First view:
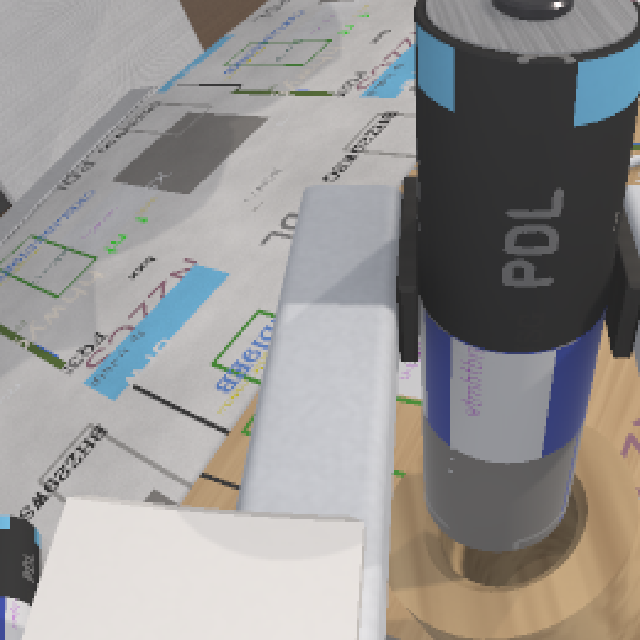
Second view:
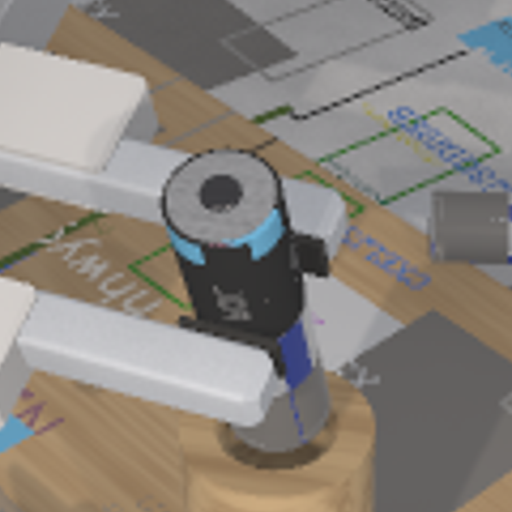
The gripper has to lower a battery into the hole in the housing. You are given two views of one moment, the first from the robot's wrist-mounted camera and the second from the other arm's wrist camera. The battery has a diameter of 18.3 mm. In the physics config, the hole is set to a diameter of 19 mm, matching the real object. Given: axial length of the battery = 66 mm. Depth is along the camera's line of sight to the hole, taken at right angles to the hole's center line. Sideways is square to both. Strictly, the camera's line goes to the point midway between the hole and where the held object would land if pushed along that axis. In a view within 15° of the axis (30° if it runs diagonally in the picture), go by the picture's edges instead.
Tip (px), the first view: (496, 492)
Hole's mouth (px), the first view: (504, 517)
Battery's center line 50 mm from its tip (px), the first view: (522, 166)
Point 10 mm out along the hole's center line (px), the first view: (483, 479)
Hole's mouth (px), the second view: (277, 426)
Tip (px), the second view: (279, 407)
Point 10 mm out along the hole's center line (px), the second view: (276, 385)
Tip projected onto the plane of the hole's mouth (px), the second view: (280, 429)
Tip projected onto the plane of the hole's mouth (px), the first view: (507, 512)

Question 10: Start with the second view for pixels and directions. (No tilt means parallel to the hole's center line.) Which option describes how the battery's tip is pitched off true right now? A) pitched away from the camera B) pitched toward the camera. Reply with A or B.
A

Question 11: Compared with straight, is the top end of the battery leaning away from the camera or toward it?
Toward
